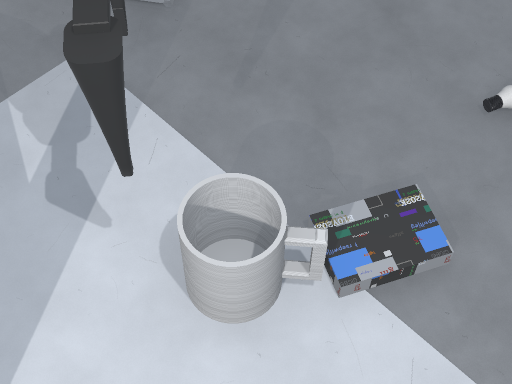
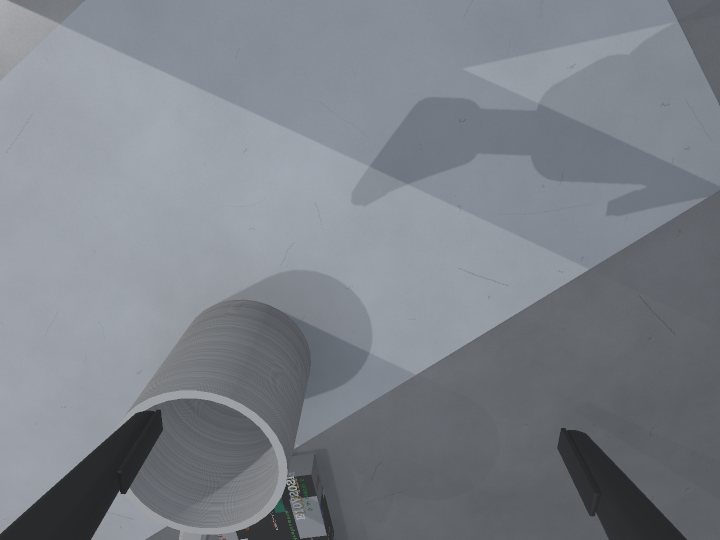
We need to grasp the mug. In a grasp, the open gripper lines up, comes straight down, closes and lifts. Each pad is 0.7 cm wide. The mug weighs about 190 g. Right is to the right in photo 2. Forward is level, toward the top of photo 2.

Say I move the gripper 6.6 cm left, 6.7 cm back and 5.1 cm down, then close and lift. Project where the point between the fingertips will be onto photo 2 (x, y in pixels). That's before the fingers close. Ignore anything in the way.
(199, 485)

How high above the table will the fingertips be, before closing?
8.6 cm

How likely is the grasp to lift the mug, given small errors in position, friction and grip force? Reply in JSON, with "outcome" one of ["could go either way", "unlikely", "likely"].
{"outcome": "could go either way"}

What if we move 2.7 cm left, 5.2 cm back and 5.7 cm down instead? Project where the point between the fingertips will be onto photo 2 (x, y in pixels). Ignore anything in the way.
(297, 447)

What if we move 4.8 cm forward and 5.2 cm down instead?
(363, 208)

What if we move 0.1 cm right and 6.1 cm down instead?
(367, 328)

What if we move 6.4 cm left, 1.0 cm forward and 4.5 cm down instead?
(176, 320)
